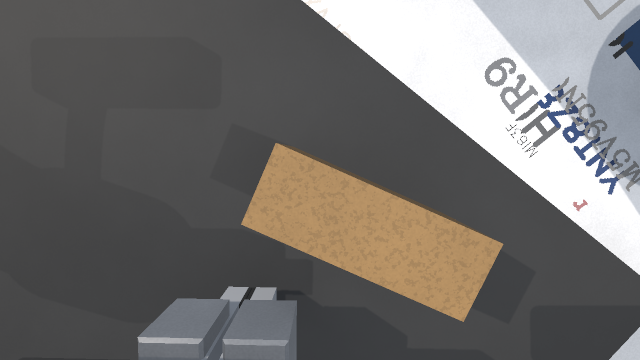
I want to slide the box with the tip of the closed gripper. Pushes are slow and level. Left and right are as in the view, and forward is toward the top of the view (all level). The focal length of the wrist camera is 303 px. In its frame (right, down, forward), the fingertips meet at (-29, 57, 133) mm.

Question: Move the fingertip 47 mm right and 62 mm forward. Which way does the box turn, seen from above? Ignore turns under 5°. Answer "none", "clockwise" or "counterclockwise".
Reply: clockwise

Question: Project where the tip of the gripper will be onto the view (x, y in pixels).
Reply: (362, 168)

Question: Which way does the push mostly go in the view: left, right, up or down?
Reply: up

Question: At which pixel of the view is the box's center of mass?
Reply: (361, 217)

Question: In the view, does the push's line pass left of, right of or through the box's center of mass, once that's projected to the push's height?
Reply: Left of it
